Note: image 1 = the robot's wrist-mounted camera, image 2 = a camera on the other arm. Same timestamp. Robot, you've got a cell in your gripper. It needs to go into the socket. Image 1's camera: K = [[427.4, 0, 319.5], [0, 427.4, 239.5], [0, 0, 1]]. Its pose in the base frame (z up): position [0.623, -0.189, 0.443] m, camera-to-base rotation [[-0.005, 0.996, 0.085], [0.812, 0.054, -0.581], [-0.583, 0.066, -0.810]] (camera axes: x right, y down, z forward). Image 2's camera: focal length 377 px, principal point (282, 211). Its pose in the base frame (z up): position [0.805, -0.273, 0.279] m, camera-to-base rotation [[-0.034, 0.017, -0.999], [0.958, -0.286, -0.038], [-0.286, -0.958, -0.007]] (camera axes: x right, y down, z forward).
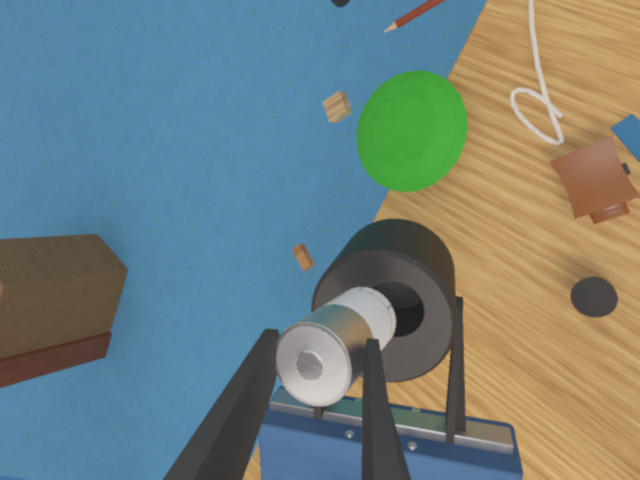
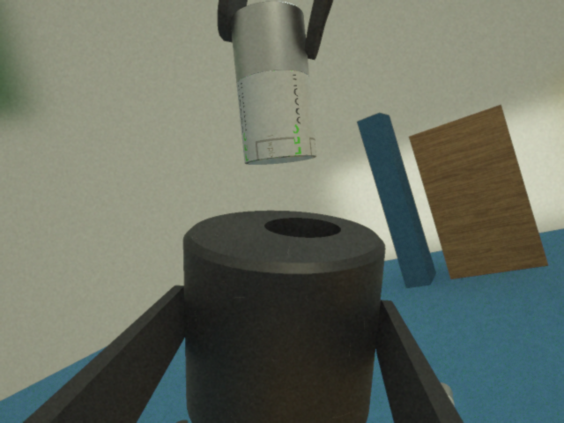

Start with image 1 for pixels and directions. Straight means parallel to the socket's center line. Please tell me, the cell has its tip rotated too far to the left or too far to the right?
Too far to the right.

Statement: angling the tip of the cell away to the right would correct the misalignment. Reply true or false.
false

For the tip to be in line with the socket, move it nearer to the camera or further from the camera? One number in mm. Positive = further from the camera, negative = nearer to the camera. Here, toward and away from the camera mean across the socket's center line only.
+3.0

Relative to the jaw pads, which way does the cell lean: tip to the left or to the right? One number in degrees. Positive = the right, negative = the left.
+19
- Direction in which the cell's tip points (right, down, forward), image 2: [0.10, 0.99, 0.05]
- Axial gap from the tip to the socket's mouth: 22.5 mm
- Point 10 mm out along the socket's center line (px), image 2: (304, 199)
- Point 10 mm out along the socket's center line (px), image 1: (390, 319)
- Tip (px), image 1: (364, 318)
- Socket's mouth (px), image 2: (302, 226)

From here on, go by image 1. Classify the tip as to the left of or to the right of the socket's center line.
Left

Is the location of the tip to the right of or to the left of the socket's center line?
Left
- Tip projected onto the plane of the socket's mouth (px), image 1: (373, 296)
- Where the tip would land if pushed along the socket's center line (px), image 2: (278, 221)
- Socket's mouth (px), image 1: (393, 309)

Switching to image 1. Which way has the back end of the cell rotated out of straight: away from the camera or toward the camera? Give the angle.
Toward the camera, 6°

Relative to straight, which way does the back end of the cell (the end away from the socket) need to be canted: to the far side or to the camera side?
Far side
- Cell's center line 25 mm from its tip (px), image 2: (273, 90)
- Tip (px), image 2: (280, 161)
